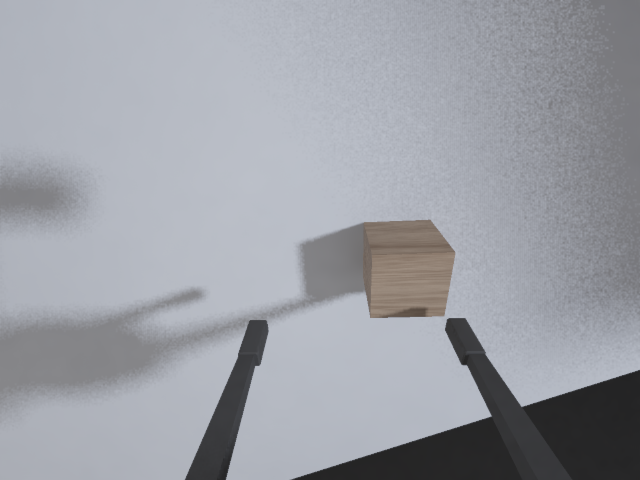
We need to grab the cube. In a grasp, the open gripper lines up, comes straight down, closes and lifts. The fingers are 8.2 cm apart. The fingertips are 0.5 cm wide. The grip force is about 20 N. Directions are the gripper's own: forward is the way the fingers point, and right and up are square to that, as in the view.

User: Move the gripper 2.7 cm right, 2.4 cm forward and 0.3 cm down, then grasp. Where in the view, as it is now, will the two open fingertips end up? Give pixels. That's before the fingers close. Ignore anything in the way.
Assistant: (326, 298) and (481, 296)

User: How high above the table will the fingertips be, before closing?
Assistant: 2.6 cm

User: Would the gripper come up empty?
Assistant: No

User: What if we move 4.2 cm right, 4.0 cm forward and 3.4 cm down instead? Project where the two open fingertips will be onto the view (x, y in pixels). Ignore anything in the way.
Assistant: (351, 320) and (483, 319)

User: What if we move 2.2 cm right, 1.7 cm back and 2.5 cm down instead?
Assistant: (316, 393) and (501, 393)

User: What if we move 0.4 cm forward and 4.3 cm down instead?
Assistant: (278, 379) and (430, 378)
